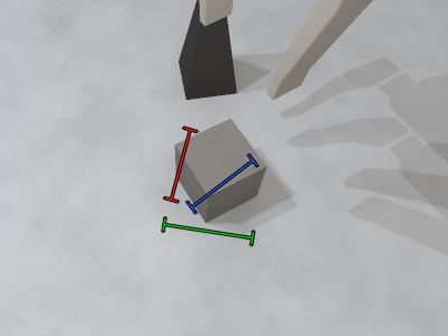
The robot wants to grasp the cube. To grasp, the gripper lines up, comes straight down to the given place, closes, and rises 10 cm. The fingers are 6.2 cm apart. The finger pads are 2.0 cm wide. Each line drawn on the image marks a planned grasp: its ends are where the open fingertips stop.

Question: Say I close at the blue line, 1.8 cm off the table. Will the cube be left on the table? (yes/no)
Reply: no
